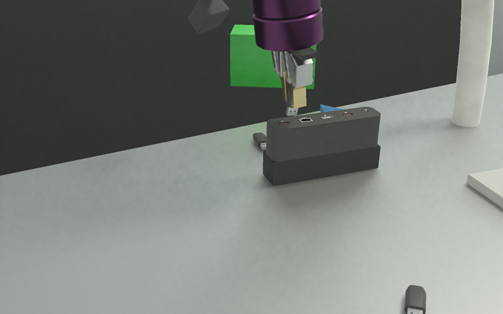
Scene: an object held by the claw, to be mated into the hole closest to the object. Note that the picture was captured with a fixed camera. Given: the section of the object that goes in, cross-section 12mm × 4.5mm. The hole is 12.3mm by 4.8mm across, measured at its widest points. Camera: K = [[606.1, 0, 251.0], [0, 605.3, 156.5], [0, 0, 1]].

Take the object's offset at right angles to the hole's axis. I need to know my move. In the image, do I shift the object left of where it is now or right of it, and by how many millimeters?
Left of it, 7.5 mm
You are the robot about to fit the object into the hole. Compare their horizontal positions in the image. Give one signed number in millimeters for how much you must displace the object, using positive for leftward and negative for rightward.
+7.5 mm
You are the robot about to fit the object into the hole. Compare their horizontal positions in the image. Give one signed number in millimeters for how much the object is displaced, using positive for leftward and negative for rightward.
-7.5 mm
